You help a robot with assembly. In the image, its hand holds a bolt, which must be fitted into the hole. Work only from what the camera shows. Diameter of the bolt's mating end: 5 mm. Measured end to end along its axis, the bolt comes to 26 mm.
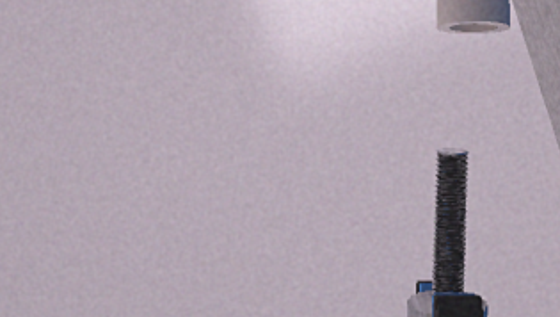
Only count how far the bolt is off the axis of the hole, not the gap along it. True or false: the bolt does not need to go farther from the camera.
True
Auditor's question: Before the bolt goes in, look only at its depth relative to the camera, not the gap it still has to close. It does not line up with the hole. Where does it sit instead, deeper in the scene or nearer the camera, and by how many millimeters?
Deeper in the scene, 17.4 mm
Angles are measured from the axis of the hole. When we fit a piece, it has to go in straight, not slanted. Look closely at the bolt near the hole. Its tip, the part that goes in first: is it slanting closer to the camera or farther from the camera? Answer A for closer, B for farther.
A
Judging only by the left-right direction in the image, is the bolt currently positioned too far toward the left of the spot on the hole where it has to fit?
Yes
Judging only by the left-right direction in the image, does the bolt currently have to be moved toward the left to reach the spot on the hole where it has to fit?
No
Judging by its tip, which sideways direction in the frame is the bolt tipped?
Right
